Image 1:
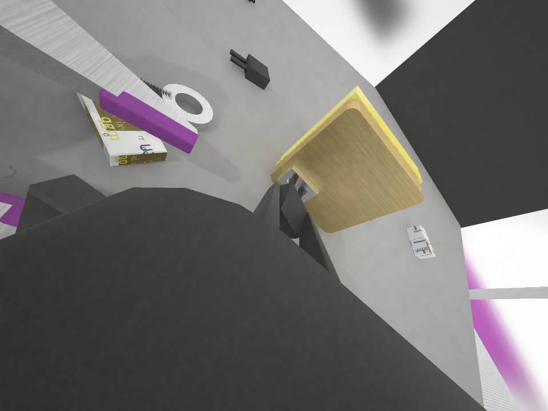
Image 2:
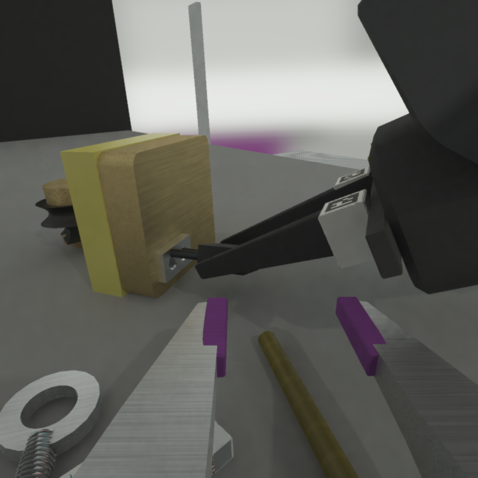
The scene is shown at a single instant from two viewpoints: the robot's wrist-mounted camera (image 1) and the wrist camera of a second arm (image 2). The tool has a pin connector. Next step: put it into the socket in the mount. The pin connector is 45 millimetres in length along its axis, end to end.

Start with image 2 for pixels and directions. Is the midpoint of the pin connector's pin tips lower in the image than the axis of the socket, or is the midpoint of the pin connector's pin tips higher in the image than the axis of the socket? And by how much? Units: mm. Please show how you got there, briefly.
Tip at (177, 252), socket at (178, 257)
Gap along the axis ≈ 1.4 mm
Pushed straight in, it lands at (175, 252)
Its miss has a component of 5.1 px up in the image
Scale that way ≈ 1.74 px/mm
Offset = 5.1 / 1.74 = 2.9 mm
Answer: 2.9 mm higher
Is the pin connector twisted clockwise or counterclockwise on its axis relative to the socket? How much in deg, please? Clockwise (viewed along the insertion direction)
21 degrees clockwise
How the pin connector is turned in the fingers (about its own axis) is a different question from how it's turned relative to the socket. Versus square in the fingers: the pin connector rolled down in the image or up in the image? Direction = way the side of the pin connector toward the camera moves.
up
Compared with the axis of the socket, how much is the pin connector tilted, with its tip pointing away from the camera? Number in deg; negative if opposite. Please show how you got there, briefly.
If it were straight, the pin connector would be seen about 60° from end-on
It's seen about 60° from end-on
Its tail end leans 60 - 60 = 0°
Answer: 0
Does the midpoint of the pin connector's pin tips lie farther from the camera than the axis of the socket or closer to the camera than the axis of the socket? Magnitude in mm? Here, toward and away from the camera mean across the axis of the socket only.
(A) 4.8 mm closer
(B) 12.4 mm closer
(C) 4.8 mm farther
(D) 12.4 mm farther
A
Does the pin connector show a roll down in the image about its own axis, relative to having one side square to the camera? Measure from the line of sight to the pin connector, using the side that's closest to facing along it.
yes
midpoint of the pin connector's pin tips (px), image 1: (298, 183)
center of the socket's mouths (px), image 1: (297, 187)
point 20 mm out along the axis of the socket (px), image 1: (289, 203)
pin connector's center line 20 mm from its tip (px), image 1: (291, 199)
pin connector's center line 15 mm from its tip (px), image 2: (201, 254)
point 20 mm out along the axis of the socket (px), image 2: (209, 262)
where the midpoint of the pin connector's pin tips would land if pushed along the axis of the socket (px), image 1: (299, 181)
